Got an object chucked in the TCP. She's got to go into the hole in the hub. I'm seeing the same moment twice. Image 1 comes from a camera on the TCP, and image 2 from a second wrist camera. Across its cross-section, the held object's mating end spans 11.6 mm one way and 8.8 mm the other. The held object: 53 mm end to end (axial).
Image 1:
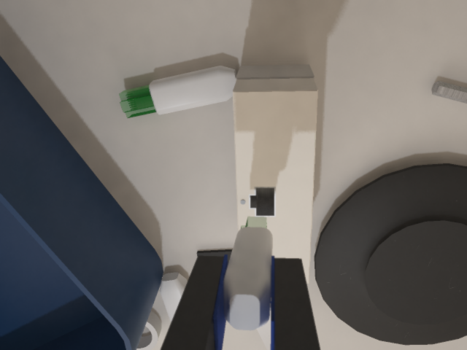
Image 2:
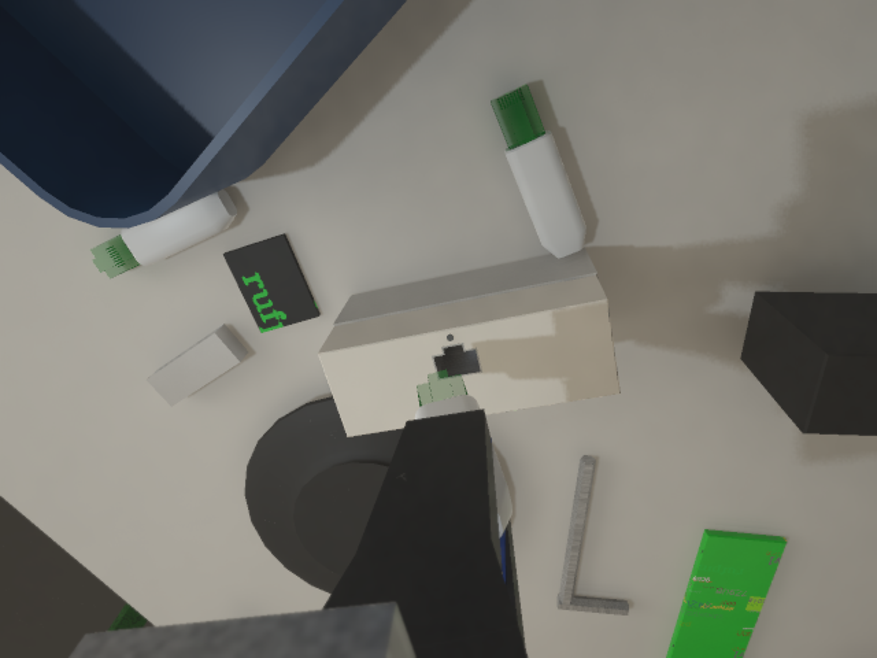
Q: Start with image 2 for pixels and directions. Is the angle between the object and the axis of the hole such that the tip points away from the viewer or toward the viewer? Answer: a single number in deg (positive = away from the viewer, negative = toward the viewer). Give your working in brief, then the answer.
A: If it were straight, the object would be seen about 31° from end-on
It's seen about 27° from end-on
Its tail end leans 31 - 27 = 4° toward the viewer, so its tip points away from the viewer
So: 4
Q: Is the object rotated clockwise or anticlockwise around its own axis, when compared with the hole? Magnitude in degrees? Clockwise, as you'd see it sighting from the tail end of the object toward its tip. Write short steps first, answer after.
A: Across its tip, its midline runs from (419, 396) to (463, 384)
Matched to the hole, that would run from (419, 396) to (463, 384)
So it's rolled about 0°
So: 0°
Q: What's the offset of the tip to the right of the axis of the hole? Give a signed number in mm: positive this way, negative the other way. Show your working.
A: Tip at (441, 390), hole at (457, 364)
Gap along the axis ≈ 18.1 mm
Pushed straight in, it lands at (446, 358)
Its miss has a component of 11.0 px to the left
Scale that way ≈ 3.55 px/mm
Offset = 11.0 / 3.55 = 3.1 mm
So: -3.1
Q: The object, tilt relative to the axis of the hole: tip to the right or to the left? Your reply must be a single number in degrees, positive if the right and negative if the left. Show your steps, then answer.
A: Tip at (441, 390)
10 mm back along its center line: (446, 409)
If it were straight, that would be at (438, 411)
The difference has a component of 7.6 px to the right
At about 4.21 px/mm, that's 7.6 / 4.21 = 1.8 mm
Its tail end leans asin(1.8 / 10) = 10° that way, so its tip points to the left
So: -10
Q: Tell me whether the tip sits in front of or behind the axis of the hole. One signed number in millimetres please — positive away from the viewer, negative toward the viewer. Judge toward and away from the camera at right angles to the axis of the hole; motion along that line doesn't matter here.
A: -1.4
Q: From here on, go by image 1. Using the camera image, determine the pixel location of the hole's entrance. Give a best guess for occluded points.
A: (265, 201)
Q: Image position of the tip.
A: (257, 232)
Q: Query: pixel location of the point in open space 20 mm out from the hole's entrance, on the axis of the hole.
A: (264, 229)
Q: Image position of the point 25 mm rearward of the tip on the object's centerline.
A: (252, 262)
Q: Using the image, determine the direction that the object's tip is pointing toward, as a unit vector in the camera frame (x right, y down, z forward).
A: [0.11, -0.22, 0.97]
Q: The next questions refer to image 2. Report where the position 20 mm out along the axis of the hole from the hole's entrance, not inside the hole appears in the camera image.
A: (452, 401)
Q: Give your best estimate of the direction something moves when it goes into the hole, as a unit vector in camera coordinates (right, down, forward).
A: [0.09, -0.41, 0.91]
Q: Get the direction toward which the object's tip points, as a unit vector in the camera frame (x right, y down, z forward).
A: [-0.10, -0.35, 0.93]
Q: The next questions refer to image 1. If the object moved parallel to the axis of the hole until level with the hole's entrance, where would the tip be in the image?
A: (258, 207)
